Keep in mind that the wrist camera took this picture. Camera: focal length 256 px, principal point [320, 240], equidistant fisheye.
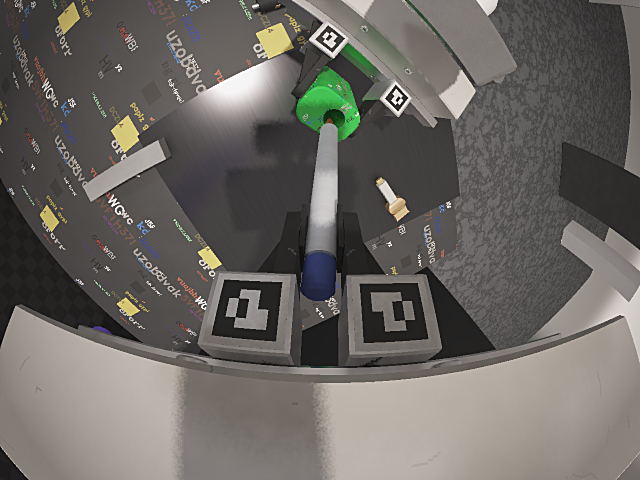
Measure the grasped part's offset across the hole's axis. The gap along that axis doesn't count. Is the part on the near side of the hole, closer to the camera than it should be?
Yes
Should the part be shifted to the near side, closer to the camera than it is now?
No
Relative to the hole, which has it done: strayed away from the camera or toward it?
toward
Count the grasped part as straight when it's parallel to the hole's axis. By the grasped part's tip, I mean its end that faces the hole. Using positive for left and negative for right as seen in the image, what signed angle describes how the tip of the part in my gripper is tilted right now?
-2°
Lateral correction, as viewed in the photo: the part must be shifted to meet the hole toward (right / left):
Right
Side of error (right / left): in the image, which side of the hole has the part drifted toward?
Left
